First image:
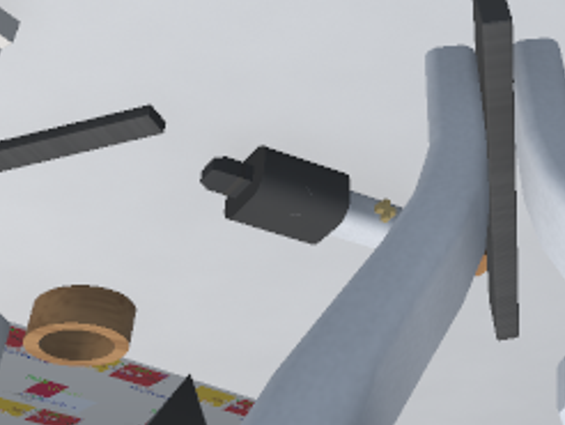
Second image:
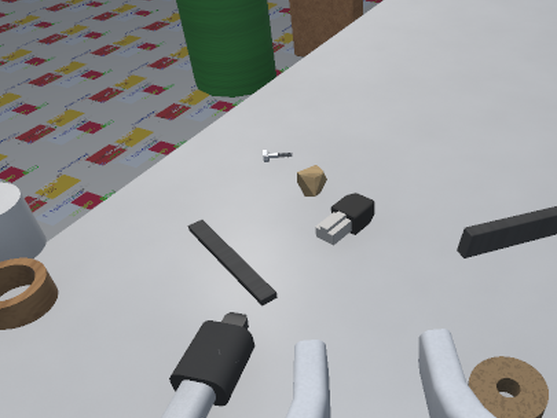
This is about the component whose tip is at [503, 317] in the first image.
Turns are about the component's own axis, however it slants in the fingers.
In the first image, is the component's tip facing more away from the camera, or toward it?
away
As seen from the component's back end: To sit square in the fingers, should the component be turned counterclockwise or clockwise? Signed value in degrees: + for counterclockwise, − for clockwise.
-5
